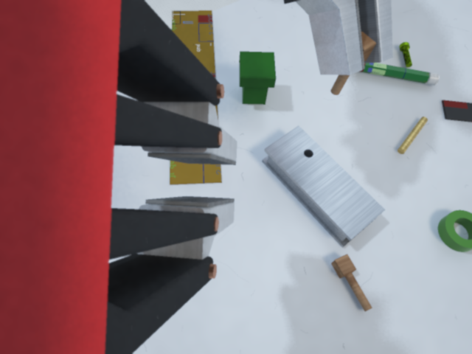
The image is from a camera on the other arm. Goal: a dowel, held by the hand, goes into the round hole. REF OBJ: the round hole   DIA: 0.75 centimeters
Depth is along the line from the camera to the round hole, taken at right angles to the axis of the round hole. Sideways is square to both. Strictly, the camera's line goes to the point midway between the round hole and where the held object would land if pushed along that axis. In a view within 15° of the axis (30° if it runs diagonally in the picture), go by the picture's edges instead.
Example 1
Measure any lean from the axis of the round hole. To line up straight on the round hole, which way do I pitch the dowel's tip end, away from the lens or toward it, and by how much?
Away from the lens, 5.9°

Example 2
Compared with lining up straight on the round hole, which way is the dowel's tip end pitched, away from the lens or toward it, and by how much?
Toward the lens, 5.9°

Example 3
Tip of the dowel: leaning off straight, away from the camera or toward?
Toward

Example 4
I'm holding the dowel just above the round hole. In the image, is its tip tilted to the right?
No

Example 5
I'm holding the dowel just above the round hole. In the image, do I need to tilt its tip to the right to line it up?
Yes
